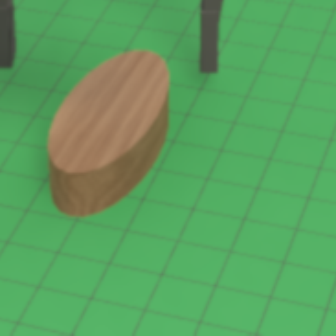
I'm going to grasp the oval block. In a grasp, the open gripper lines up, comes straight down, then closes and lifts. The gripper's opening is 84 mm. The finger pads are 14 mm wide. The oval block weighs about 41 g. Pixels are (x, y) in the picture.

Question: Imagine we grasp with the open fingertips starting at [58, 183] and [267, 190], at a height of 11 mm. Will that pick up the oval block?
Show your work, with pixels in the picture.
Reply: Way in: a finger hits the oval block at [48, 150].
Answer: No
